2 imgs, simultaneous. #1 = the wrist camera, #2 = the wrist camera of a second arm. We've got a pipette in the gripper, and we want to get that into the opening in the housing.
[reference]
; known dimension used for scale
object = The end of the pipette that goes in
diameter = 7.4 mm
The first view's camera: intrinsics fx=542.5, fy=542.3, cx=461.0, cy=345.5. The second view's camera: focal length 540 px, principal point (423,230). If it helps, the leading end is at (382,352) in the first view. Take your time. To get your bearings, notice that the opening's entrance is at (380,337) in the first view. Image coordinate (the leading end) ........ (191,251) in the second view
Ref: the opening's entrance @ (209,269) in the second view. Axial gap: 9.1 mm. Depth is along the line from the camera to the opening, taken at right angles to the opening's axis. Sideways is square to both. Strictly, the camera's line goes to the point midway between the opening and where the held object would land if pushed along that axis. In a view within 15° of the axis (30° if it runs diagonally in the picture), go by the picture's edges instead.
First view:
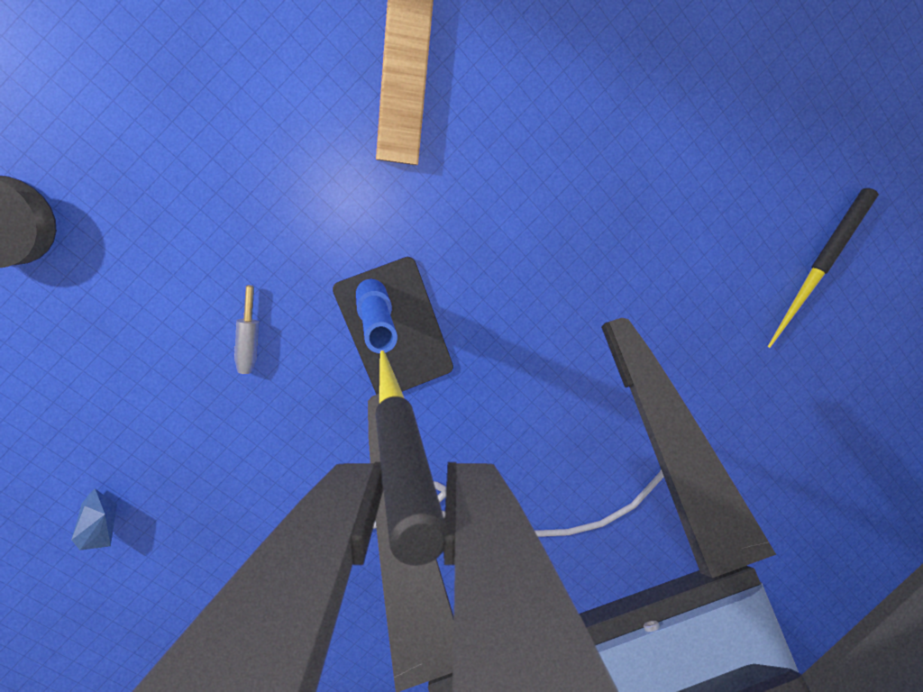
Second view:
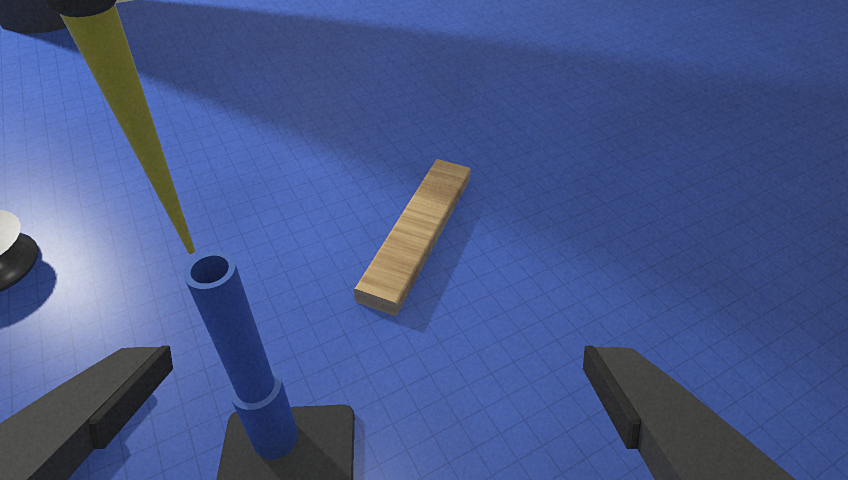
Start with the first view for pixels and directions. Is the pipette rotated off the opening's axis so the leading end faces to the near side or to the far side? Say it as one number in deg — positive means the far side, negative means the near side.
0

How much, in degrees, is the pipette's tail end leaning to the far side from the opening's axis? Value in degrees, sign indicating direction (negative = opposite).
0

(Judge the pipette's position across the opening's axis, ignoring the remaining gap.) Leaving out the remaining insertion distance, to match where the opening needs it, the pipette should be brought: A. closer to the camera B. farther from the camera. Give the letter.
A

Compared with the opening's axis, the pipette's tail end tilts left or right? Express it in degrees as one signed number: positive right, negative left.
0
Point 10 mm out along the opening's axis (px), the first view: (382,345)
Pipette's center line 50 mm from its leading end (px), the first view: (393,407)
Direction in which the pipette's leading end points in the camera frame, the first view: [-0.19, -0.27, 0.94]
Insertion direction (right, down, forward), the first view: [-0.20, -0.26, 0.94]
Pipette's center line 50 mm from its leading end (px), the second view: (95,26)
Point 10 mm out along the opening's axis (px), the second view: (198,239)
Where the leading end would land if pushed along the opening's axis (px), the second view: (202,278)
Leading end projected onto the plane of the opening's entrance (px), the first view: (380,345)
